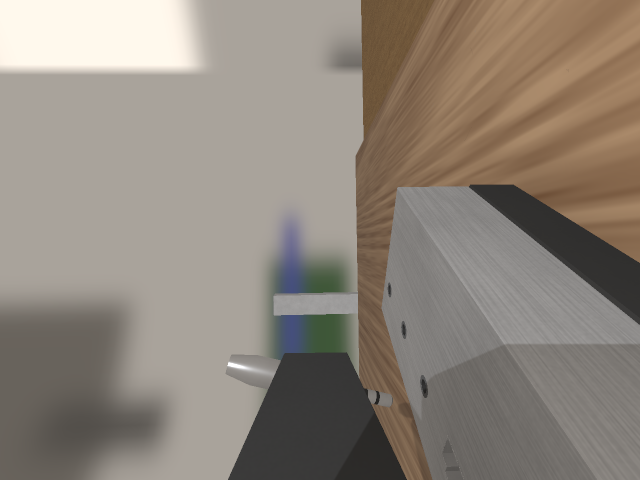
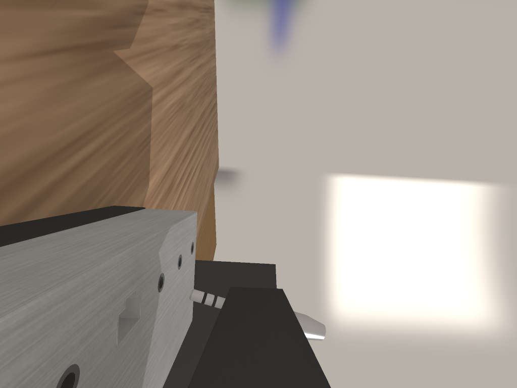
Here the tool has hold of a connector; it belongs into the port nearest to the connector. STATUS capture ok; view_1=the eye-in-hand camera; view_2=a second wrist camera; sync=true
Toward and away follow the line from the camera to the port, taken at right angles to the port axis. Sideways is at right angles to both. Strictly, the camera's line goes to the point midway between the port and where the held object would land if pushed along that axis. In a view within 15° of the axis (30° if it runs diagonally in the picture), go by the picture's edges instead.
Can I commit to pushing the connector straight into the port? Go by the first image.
No. Tilt the connector's tail end 13° down in the image and 11° away from the camera, pivoting on its tip. Move the connector 3.7 mm up in the image and 4.0 mm away from the camera. Then slide it straight in.
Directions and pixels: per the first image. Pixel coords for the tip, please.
[391, 401]
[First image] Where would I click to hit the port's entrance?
[424, 386]
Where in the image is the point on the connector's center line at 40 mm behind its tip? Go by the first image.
[255, 370]
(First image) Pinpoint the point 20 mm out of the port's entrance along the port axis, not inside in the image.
[359, 388]
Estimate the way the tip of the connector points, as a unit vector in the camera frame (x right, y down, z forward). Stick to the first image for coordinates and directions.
[0.96, 0.26, 0.10]
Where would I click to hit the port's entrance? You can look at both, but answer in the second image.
[161, 282]
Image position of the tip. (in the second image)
[190, 294]
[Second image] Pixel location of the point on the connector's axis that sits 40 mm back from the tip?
[302, 326]
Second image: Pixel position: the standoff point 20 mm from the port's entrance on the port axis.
[218, 285]
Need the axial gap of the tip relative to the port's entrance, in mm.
11.5 mm
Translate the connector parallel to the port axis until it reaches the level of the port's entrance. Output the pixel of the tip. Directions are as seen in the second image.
[155, 292]
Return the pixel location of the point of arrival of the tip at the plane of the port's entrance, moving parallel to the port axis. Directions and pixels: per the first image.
[430, 399]
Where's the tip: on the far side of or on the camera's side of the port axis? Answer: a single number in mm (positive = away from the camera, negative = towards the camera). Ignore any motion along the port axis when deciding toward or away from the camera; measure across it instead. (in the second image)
-4.4
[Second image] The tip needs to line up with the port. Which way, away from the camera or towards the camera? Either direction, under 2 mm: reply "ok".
away
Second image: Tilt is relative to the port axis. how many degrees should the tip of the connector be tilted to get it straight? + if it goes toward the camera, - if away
-11°
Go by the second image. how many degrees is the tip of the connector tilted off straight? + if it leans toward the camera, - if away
+11°
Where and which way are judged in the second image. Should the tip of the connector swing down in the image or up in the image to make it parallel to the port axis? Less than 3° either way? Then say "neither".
down
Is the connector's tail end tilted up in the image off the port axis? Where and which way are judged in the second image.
no
